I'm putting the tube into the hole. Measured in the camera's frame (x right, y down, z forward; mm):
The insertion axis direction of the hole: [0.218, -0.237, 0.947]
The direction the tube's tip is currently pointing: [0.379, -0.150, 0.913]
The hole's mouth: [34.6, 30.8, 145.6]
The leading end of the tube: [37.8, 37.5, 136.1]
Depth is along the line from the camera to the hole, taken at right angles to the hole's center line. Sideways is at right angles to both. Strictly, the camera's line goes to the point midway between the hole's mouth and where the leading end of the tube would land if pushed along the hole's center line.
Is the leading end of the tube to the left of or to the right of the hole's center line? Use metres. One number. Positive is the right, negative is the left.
0.0050
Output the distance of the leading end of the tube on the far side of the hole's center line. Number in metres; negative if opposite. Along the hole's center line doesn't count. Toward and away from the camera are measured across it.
0.0048
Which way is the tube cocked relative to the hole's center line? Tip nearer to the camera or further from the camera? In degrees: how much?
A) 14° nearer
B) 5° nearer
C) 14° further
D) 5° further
D
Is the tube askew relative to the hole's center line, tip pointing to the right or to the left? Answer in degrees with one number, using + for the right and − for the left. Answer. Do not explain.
9
